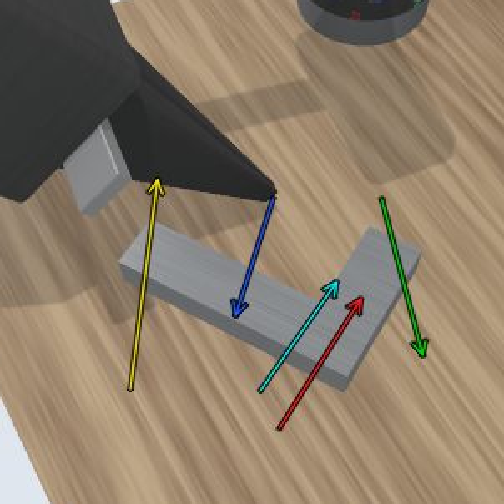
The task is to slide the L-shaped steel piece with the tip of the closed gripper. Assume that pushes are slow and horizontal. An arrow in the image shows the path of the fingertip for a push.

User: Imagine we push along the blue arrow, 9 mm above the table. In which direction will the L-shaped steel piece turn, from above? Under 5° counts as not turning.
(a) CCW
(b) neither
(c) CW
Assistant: a

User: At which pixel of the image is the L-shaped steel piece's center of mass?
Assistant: (280, 298)

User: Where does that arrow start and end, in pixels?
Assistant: From (273, 197) to (235, 315)
